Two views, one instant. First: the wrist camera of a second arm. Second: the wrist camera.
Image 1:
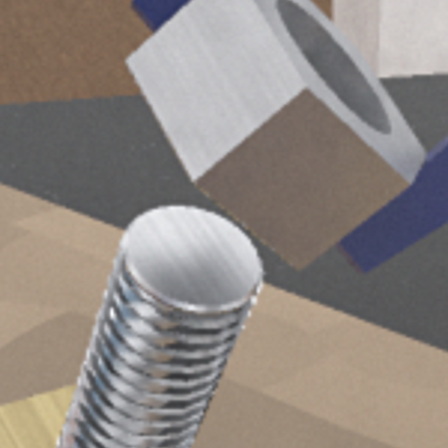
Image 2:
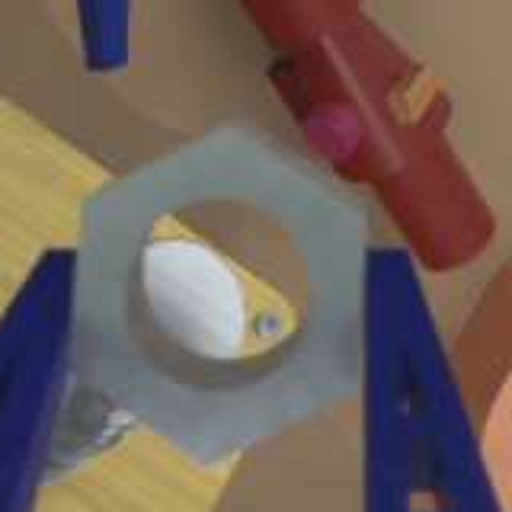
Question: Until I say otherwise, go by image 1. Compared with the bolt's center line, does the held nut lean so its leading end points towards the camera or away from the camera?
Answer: Towards
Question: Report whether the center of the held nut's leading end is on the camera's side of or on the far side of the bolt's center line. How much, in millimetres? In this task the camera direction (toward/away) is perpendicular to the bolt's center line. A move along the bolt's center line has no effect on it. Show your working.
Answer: Image 1: leading end at (228, 153), bolt at (193, 255)
Image 2: leading end at (229, 269), bolt at (178, 309)
Let g be the gap along the axis, d the offset away from image 1's camera, and s the offset to the right in image 1
s ≈ -0.2 mm
In image 1 it looks 10.5 mm out along the axis: 0.73 g + 0.69 d = 10.5
In image 2 it looks -0.1 mm across the axis (down is positive): 0.91 d - 0.41 s = -0.1
Solving: g = 14.6 mm, d = -0.2 mm
Answer: 0.2 mm to the camera's side
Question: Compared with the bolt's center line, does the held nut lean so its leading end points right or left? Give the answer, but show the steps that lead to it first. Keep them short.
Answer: Leading end at (228, 153)
10 mm back along its center line: (305, 89)
If it were straight, that would be at (257, 75)
The difference has a component of 50.4 px right
At about 10.56 px/mm, that's 50.4 / 10.56 = 4.8 mm
Its tail end leans asin(4.8 / 10) = 29° that way, so its leading end points left
Answer: Left
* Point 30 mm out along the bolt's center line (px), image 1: (277, 30)
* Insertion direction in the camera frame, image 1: [-0.23, 0.64, 0.73]
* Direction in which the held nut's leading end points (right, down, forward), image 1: [-0.72, 0.57, 0.40]
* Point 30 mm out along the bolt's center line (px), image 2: (287, 226)
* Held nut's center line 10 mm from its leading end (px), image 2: (221, 287)
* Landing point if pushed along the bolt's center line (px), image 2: (180, 307)
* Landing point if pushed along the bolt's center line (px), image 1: (191, 255)
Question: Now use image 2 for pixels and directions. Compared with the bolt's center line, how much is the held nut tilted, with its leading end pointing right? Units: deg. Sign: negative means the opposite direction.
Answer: 22
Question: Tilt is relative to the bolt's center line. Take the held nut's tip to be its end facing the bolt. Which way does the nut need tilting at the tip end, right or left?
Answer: Left
